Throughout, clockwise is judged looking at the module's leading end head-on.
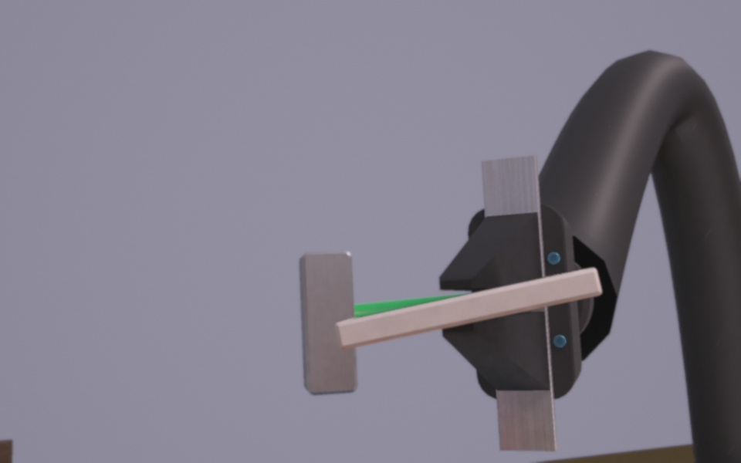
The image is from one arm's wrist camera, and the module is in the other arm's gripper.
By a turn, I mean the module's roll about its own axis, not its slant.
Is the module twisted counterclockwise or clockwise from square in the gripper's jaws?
Counterclockwise
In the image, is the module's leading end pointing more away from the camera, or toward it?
Toward
